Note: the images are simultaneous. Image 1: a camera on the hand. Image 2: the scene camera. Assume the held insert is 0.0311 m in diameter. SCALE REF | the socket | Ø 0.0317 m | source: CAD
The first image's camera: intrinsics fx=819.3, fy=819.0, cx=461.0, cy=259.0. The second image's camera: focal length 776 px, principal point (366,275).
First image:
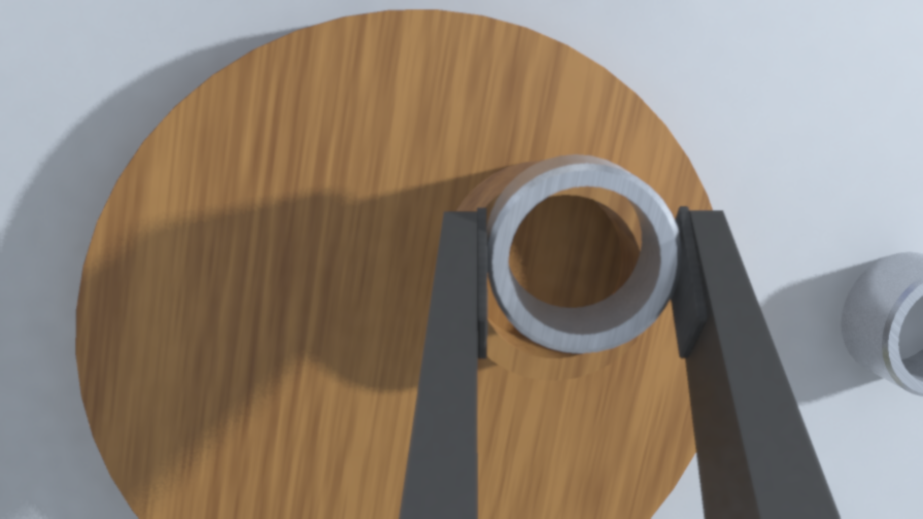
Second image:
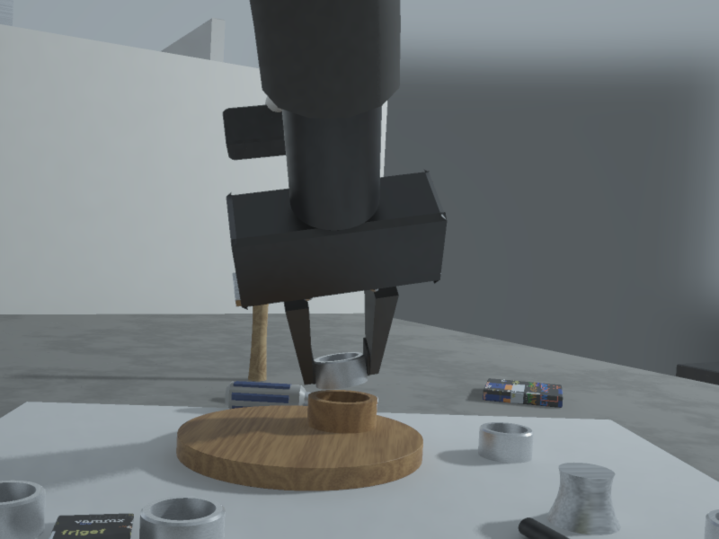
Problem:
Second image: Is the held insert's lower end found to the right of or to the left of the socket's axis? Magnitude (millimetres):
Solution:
Left, 1 mm
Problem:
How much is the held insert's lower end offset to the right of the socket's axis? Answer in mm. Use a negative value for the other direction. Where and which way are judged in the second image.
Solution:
-1
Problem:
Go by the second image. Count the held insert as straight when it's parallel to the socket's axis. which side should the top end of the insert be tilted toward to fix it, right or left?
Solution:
right
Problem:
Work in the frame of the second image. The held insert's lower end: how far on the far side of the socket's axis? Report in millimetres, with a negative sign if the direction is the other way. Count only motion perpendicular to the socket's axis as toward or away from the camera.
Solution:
8
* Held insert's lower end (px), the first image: (573,242)
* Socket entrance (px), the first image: (561,278)
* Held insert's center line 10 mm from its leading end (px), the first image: (580,254)
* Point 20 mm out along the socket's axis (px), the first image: (596,308)
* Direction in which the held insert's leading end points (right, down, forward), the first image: [0.02, -0.22, 0.98]
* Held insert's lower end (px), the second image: (341,383)
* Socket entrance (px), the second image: (342,396)
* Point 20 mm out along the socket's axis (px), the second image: (344,362)
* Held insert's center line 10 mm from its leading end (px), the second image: (339,366)
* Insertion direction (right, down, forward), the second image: [-0.05, 1.00, 0.04]
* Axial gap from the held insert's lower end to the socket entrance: 6 mm
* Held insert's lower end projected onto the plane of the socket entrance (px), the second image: (341,393)
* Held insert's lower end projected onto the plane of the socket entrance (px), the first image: (562,235)
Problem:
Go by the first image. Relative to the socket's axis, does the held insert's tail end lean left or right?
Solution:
Left
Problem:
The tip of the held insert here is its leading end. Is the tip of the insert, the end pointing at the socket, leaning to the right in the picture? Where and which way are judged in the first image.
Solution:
Yes
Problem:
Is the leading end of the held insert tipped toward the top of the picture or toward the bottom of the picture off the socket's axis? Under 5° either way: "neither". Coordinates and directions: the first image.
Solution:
neither
